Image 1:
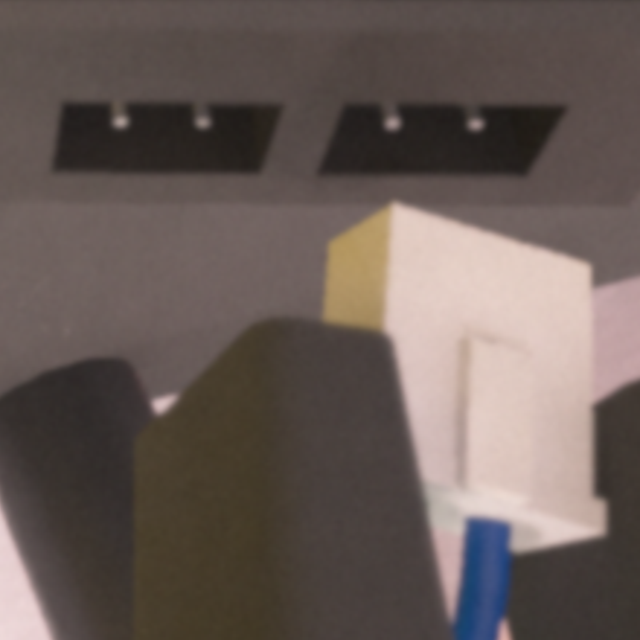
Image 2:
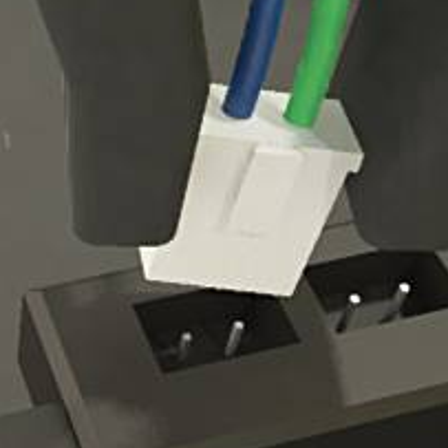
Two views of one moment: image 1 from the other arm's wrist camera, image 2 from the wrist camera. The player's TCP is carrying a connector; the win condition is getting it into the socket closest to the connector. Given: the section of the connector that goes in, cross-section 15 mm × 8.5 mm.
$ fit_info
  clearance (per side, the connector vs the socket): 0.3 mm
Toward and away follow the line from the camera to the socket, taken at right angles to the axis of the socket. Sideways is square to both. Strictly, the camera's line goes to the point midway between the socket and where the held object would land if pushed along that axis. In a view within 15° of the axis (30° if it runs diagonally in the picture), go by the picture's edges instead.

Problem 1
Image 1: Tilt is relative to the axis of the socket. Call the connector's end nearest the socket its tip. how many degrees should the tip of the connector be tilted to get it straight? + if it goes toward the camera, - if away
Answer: -4°

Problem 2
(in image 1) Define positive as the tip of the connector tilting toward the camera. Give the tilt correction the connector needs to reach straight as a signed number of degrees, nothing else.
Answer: -4

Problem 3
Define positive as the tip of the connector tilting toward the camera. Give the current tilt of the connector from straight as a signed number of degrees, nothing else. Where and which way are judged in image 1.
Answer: 4

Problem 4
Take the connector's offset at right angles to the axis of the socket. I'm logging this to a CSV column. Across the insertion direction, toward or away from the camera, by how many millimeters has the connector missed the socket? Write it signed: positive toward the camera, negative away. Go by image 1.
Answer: -3.0

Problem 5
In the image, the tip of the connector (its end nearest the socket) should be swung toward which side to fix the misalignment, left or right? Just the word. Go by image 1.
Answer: left

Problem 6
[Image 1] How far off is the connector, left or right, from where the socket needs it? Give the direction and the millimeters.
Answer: 0.6 mm left

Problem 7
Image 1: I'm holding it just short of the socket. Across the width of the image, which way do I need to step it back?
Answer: To the right.

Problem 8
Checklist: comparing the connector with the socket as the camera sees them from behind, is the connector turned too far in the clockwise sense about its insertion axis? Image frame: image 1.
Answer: Yes

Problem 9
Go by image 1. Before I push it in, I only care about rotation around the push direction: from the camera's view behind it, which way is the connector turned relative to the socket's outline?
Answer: Clockwise
